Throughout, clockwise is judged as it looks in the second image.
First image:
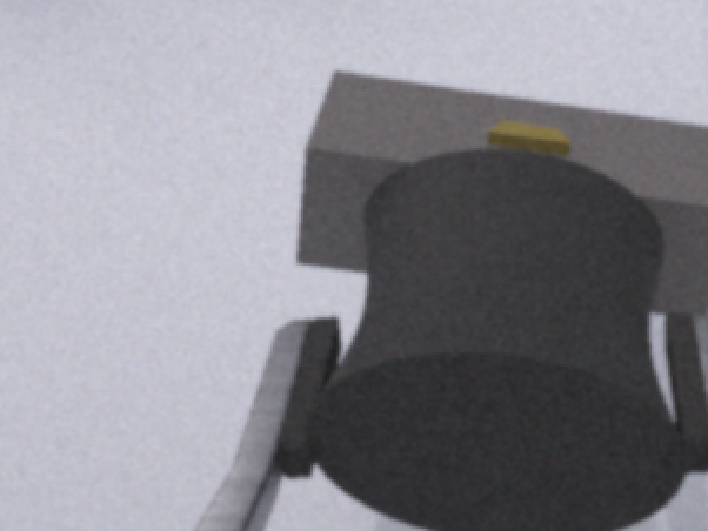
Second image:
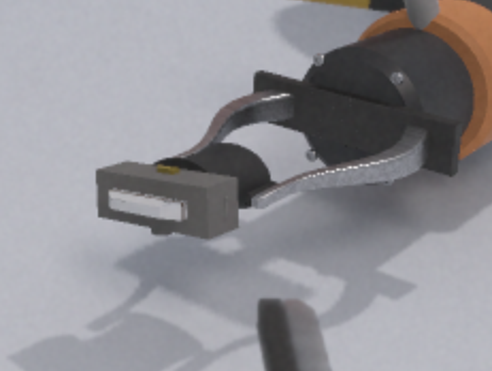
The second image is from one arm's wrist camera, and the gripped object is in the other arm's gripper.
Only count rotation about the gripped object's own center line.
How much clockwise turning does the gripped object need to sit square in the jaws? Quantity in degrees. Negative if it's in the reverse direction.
9.7
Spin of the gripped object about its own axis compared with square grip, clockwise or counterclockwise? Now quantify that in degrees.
9.7 degrees counterclockwise
